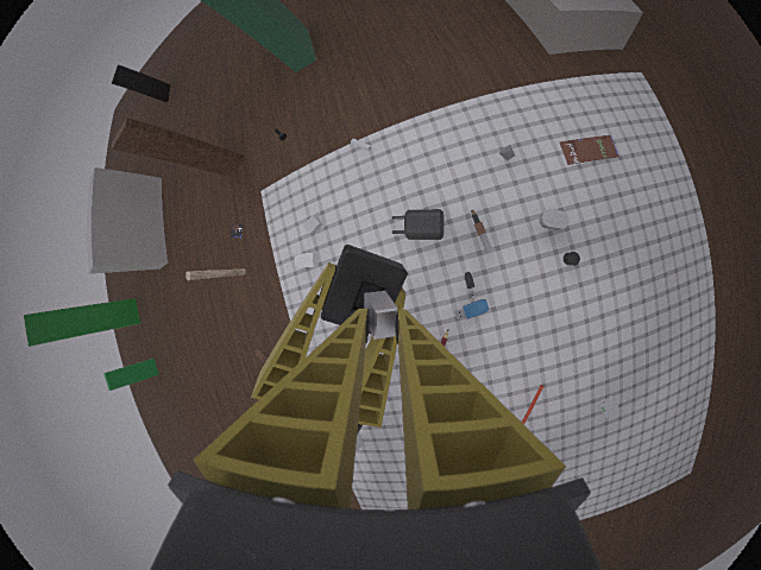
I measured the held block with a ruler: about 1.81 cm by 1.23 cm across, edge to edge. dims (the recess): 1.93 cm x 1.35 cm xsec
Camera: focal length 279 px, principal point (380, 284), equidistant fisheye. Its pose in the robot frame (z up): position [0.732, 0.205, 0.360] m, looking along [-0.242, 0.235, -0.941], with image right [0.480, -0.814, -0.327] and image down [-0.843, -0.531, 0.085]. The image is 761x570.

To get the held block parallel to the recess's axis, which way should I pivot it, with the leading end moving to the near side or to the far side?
Far side

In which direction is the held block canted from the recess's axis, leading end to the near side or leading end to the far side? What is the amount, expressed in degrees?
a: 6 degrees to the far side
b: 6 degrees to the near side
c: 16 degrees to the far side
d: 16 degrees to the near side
b

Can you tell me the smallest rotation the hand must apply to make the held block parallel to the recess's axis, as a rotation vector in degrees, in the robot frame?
[-11, -1, -1]

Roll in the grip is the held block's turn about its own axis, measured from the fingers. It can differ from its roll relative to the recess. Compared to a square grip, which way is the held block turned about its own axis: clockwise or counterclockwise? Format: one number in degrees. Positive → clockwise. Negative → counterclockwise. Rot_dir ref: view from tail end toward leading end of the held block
+1

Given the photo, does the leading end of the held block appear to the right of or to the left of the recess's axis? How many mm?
2.7 mm right

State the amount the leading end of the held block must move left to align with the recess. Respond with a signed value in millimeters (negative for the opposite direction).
+2.7

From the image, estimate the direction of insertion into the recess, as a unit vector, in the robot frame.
[0.02, 0.51, -0.86]

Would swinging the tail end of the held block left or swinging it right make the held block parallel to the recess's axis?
Left

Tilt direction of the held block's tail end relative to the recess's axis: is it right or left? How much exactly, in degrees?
9 degrees right

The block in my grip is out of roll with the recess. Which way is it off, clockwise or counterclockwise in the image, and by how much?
Counterclockwise, by 21°.

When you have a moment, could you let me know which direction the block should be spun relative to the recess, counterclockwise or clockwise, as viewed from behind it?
Clockwise

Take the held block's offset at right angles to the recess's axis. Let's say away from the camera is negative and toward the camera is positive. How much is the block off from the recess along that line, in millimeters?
+1.4 mm

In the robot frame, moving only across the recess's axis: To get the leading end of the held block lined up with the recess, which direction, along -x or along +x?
-x

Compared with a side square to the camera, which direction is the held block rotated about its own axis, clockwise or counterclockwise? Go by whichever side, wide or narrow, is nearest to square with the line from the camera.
Clockwise
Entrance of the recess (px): (368, 300)
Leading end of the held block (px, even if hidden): (374, 304)
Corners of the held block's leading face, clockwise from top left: (365, 293), (383, 291), (382, 315), (365, 317)
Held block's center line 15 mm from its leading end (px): (381, 317)
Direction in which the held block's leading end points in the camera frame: [-0.30, -0.42, 0.86]
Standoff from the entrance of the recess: 10.2 mm
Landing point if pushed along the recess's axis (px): (372, 297)
